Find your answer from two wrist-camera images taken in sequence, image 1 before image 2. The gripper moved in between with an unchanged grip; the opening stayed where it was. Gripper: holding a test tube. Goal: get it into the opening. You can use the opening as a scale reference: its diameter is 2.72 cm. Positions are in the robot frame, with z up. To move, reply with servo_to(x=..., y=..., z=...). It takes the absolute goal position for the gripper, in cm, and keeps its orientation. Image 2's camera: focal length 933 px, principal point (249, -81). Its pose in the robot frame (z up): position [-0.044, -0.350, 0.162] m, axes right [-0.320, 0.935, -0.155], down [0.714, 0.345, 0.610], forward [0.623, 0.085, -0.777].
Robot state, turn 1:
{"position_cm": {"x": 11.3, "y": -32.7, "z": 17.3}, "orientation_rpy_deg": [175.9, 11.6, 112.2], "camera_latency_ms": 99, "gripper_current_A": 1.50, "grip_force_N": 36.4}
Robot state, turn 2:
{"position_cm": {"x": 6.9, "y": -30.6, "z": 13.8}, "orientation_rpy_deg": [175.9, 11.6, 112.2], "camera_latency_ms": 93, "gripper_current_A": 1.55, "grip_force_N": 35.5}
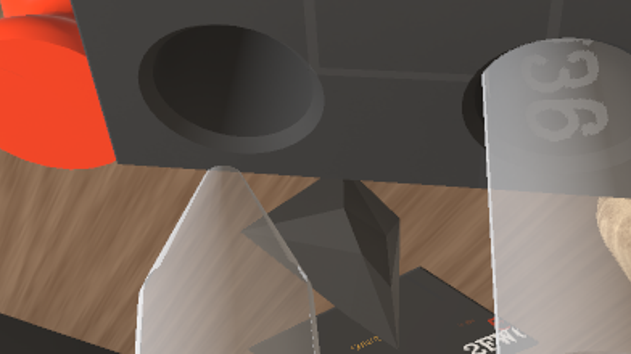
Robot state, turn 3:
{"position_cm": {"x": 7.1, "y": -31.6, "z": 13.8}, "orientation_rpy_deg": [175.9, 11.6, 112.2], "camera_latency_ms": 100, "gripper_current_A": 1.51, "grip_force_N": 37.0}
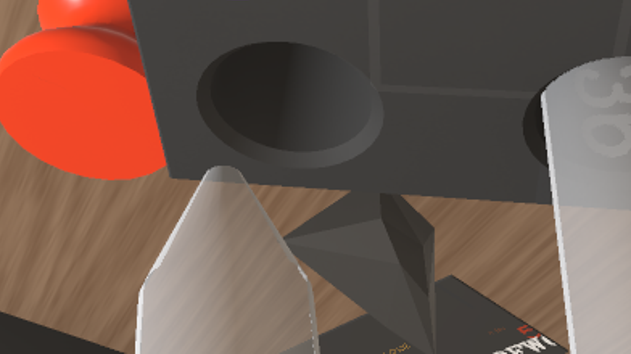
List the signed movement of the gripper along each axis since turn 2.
{"x": 0.2, "y": -1.0, "z": 0.0}
